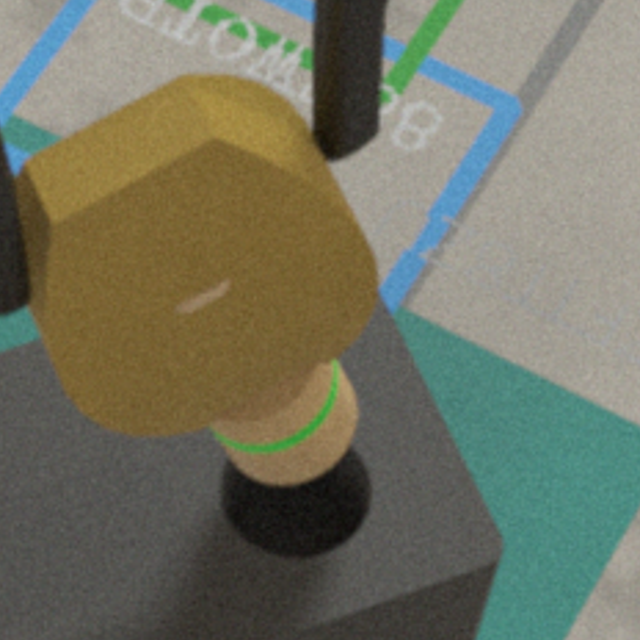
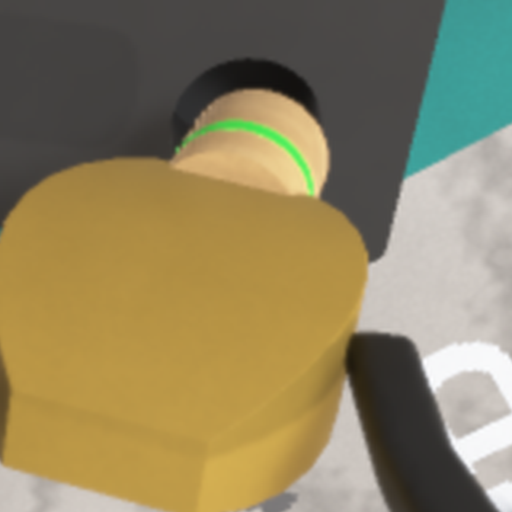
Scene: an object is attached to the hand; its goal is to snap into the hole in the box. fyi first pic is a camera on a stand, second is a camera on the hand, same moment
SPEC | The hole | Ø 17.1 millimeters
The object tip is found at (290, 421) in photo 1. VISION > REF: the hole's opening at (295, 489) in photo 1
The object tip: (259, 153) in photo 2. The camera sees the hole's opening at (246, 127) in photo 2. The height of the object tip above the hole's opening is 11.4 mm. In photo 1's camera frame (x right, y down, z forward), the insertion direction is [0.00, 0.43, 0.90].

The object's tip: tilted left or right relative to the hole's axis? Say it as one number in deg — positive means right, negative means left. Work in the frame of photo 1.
16
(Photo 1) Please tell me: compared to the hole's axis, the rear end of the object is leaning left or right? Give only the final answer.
Left
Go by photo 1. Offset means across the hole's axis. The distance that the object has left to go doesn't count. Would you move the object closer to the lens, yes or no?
Yes
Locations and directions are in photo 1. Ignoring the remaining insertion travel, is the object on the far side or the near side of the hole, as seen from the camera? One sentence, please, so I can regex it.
It is on the far side.
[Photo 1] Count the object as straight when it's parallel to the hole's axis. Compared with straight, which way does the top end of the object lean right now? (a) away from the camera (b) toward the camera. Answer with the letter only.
b
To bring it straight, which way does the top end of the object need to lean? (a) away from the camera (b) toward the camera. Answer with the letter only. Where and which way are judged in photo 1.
a
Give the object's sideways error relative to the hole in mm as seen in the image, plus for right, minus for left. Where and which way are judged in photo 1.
-1.4 mm
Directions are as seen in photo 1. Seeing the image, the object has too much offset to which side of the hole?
The left
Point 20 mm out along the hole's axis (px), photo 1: (306, 400)
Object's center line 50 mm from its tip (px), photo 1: (156, 208)
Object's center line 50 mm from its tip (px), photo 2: (139, 384)
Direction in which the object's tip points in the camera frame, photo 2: [0.29, -0.40, 0.87]
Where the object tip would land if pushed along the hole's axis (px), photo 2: (247, 107)
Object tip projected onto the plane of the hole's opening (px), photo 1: (284, 471)
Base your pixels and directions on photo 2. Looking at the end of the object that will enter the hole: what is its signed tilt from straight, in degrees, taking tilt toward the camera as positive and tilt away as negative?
-8°
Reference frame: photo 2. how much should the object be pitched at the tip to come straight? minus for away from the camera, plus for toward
+8°
